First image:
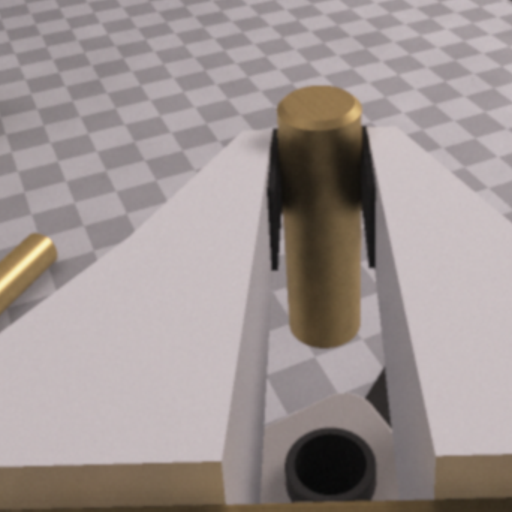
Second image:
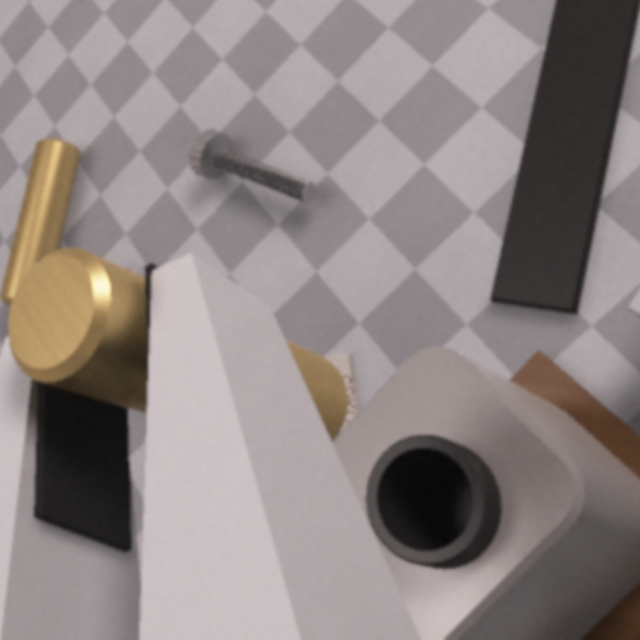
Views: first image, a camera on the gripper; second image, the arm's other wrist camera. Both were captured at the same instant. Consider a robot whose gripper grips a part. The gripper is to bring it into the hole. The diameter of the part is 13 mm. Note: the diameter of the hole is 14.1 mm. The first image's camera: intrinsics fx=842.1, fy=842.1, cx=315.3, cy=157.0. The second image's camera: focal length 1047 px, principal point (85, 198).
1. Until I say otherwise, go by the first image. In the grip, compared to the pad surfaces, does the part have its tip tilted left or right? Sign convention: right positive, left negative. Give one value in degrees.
0
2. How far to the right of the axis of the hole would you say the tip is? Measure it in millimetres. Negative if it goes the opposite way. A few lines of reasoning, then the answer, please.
Tip at (324, 326), hole at (330, 463)
Gap along the axis ≈ 28.9 mm
Pushed straight in, it lands at (327, 430)
Its miss has a component of 1.8 px left
Scale that way ≈ 5.08 px/mm
Offset = 1.8 / 5.08 = 0.4 mm
Answer: -0.4
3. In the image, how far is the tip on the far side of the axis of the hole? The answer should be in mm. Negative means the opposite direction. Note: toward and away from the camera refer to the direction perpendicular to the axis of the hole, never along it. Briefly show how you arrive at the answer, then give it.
The first image: tip at (324, 326), hole at (330, 463)
The second image: tip at (304, 406), hole at (423, 498)
Let g be the gap along the axis, d the offset away from the first image's camera, and s the offset to the right in the first image
s ≈ -0.3 mm
In the first image it looks 23.5 mm out along the axis: 0.6 g + 0.8 d = 23.5
In the second image it looks -6.6 mm across the axis (down is positive): -0.88 d - 0.48 s = -6.6
Solving: g = 28.9 mm, d = 7.7 mm
Answer: 7.7
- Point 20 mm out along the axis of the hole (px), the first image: (328, 393)
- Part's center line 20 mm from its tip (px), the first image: (322, 240)
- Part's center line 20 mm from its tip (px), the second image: (212, 371)
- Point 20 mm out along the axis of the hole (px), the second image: (354, 477)
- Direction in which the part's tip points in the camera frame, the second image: [0.65, 0.33, 0.68]
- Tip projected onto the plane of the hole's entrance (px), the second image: (407, 444)
